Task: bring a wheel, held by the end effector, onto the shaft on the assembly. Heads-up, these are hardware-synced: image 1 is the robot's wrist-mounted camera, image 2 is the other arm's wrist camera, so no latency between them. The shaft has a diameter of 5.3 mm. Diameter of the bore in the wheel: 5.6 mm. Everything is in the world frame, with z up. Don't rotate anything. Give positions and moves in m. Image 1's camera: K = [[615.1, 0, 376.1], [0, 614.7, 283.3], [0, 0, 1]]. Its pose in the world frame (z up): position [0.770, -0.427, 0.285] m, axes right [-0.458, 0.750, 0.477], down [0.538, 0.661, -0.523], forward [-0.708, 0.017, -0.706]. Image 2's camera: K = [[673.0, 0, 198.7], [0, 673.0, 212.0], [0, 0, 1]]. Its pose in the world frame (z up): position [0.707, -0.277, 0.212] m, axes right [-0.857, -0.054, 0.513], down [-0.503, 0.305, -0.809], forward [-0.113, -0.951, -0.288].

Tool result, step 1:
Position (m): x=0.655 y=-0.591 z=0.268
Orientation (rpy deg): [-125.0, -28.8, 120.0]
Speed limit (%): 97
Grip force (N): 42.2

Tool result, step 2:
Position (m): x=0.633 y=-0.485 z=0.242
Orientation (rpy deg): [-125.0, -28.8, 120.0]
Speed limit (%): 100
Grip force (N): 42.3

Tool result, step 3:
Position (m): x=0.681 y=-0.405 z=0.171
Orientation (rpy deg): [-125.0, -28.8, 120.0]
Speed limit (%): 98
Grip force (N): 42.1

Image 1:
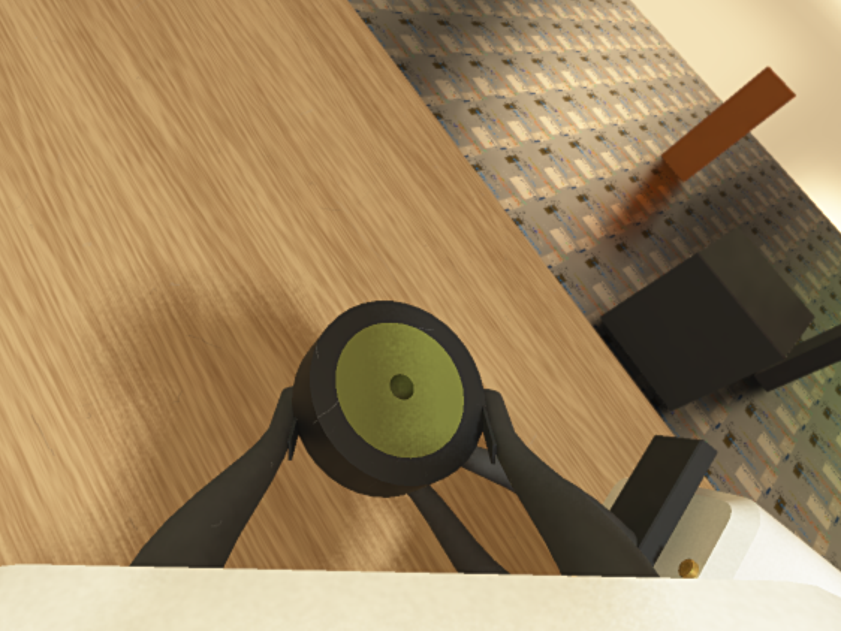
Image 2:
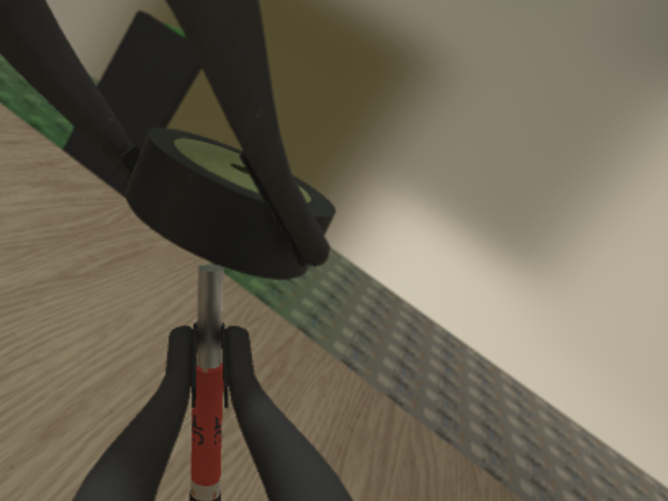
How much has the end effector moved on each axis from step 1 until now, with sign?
x=0.026 y=0.186 z=-0.097
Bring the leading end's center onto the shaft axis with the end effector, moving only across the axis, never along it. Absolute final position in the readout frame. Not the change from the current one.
x=0.682 y=-0.406 z=0.170
